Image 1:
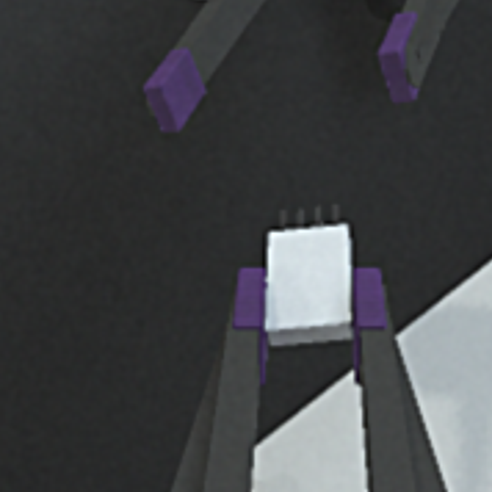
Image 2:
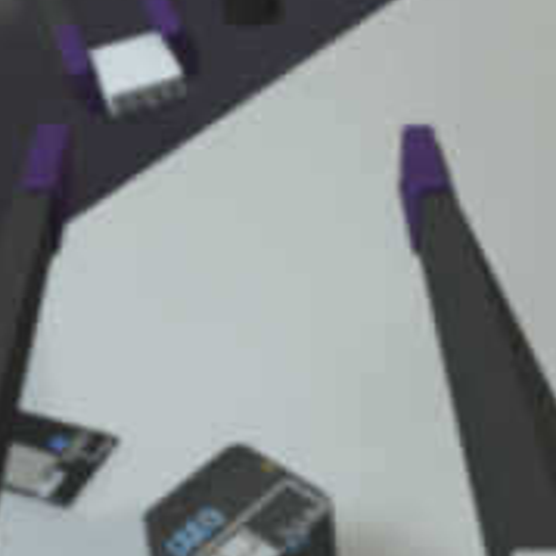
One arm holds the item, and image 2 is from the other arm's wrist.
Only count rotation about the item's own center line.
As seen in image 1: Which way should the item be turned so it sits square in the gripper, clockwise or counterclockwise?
Clockwise

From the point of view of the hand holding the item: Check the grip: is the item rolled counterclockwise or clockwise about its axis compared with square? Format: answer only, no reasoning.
Counterclockwise
